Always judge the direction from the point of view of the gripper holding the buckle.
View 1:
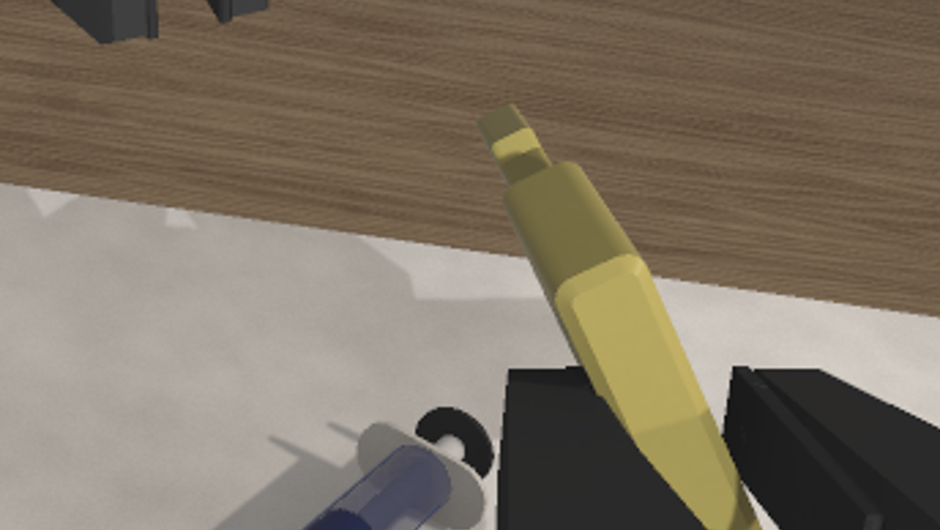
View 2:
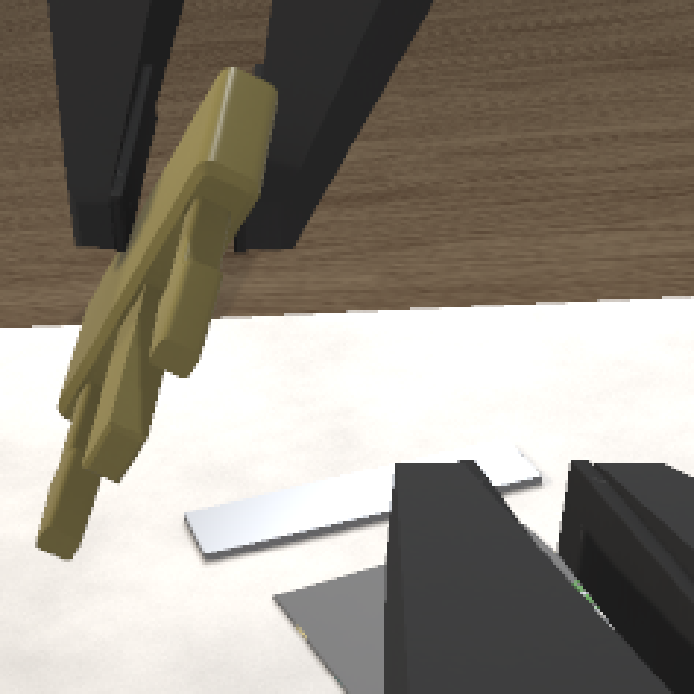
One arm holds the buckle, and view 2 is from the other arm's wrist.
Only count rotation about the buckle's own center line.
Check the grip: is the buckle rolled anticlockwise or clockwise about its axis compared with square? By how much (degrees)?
28.8° anticlockwise
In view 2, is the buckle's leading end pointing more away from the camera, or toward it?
toward
